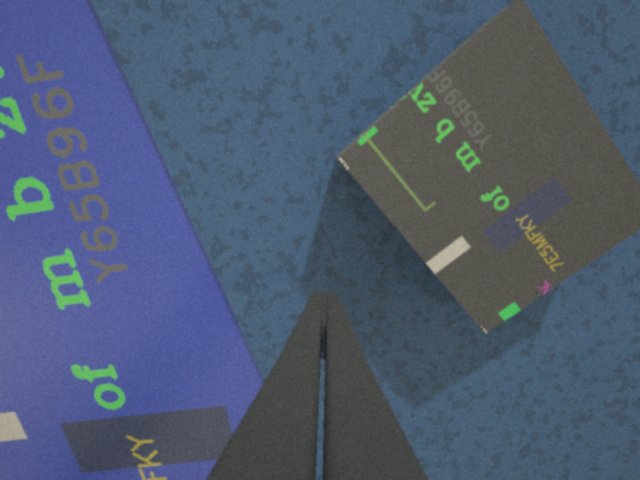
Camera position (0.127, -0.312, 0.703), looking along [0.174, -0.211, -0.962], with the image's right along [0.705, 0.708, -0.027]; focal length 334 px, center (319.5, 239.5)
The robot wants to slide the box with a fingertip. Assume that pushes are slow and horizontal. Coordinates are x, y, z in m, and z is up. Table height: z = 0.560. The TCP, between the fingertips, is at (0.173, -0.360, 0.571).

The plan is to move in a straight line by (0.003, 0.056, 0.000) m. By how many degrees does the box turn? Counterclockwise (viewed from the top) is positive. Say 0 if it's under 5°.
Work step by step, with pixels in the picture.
The push goes from (324, 304) to (430, 220).
In the picture, it goes mostly right.
The center of mass is at (482, 182). Projected to the push's height, it's at (478, 181).
The push's line passes through the center of mass.
Pushing right, through the center of mass, slides it with almost no turn.
Answer: 0

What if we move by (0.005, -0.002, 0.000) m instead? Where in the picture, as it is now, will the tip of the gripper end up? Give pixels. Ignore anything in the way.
(328, 315)

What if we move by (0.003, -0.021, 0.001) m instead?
(295, 340)
